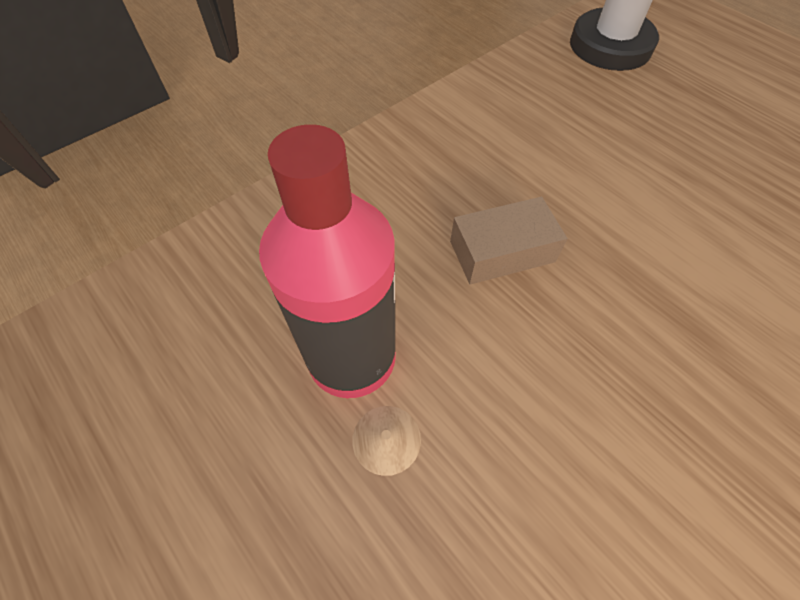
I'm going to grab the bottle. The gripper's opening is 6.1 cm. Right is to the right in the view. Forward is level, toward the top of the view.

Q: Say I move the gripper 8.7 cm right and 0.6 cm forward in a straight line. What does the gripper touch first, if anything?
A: Nothing
